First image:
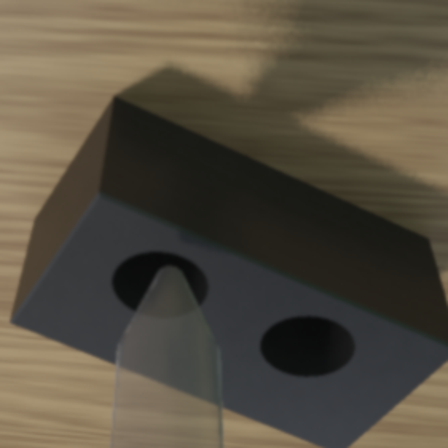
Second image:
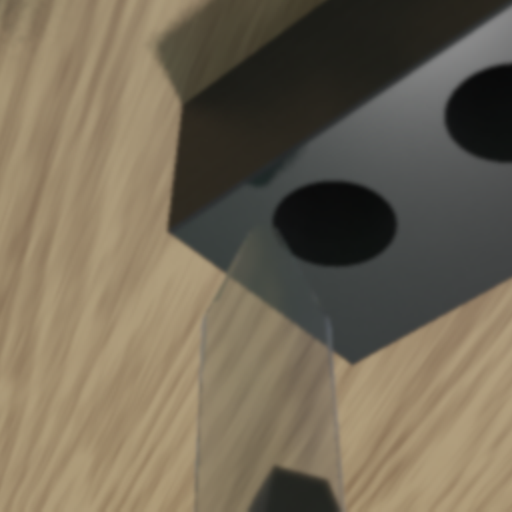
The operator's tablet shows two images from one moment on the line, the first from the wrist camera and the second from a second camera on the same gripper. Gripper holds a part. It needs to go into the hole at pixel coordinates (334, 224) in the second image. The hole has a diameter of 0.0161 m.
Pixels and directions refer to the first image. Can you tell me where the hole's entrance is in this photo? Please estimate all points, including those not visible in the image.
[159, 285]
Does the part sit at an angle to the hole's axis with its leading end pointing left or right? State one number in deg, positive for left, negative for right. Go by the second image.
2
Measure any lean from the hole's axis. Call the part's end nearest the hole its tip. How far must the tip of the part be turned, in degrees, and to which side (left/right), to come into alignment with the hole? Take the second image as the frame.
2 degrees, right
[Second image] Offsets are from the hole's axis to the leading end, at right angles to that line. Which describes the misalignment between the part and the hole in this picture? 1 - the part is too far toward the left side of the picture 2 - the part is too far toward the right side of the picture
1
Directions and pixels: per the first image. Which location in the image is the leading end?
[170, 274]
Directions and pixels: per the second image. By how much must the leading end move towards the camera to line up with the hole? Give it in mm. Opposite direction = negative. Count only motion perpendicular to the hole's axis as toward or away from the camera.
-5.1
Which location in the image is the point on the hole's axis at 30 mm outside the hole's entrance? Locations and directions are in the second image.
[347, 467]
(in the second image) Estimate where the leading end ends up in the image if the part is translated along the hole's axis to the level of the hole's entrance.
[264, 195]
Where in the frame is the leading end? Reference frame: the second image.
[263, 234]
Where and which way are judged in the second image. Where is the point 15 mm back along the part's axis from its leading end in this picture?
[266, 348]
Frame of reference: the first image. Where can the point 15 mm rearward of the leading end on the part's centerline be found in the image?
[168, 368]
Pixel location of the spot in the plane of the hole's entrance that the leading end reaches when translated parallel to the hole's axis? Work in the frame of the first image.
[171, 243]
